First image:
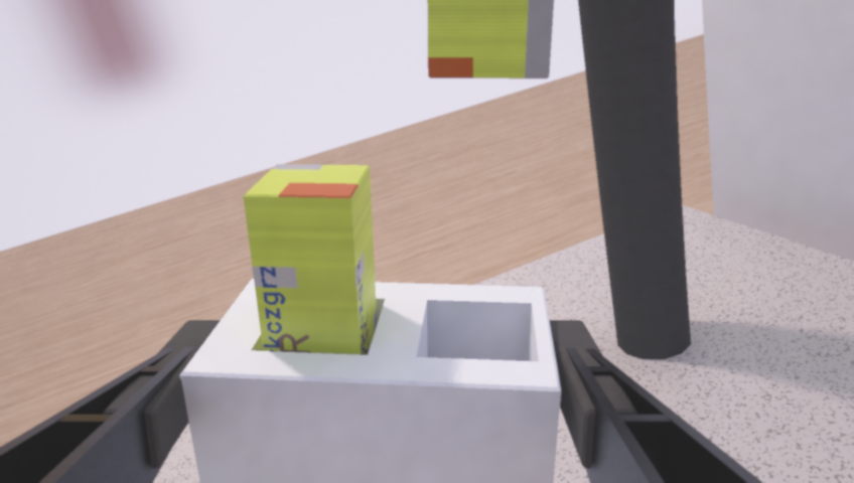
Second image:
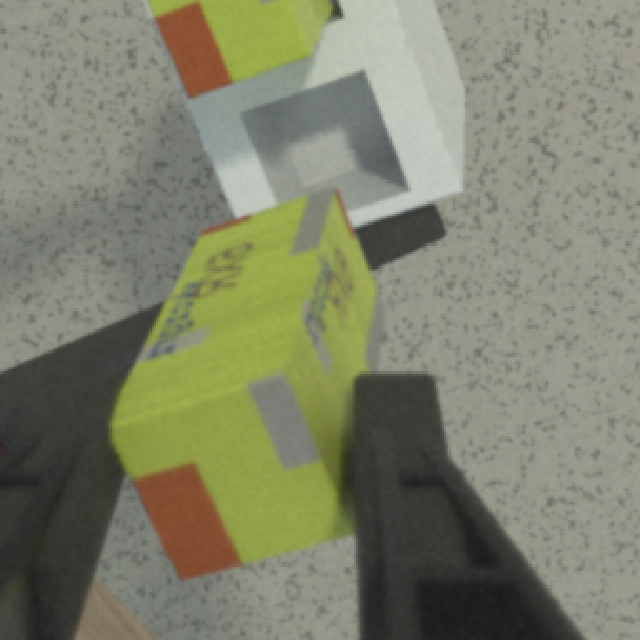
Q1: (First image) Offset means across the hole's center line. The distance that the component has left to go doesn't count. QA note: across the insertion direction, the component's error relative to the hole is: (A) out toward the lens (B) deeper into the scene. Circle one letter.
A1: B
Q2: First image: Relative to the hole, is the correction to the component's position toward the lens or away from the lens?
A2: Toward the lens
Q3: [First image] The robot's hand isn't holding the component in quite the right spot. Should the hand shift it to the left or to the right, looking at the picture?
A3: It should shift it to the left.
